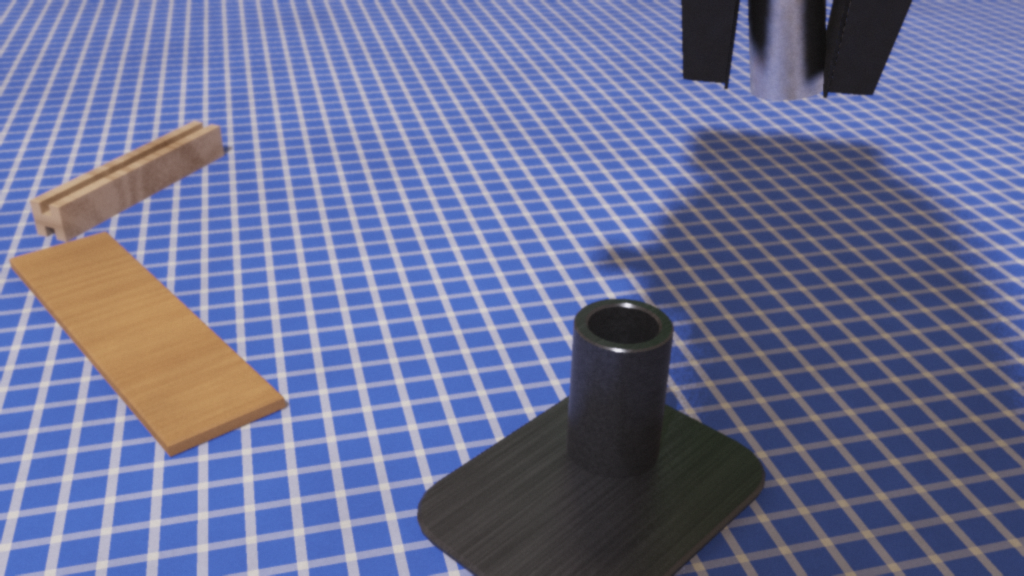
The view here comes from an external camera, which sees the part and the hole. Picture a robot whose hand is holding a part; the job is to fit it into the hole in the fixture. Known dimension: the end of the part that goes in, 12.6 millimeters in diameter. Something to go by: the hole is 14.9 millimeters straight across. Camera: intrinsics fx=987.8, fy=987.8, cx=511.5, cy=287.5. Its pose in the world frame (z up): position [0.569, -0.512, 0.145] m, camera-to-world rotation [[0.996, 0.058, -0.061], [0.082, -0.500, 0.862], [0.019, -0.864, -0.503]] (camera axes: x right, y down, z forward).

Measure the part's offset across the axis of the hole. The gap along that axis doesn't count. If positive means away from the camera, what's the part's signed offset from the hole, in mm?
-3 mm
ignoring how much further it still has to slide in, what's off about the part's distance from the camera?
it's too close
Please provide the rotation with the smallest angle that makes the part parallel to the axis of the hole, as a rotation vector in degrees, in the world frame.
[1, 9, 0]
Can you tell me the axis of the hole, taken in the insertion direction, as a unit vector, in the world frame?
[0.00, 0.00, -1.00]
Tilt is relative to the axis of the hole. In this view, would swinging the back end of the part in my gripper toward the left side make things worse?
Yes
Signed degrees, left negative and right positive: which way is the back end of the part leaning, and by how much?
-10°
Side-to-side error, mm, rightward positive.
25 mm
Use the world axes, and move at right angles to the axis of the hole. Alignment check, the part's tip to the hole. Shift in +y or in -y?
+y
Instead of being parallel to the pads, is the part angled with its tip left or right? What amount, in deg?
10° right
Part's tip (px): (787, 88)
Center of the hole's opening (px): (623, 322)
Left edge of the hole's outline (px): (588, 318)
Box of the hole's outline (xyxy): [588, 304, 659, 342]
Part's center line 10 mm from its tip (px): (787, 31)
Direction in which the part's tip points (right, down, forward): [0.14, 0.87, 0.47]
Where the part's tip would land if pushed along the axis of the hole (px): (745, 346)
